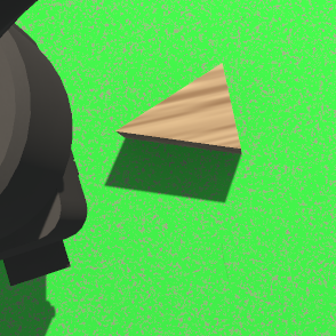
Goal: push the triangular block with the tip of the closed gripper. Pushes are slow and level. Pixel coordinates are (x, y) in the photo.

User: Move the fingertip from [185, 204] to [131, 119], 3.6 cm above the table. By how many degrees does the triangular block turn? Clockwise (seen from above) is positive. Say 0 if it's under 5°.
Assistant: 28
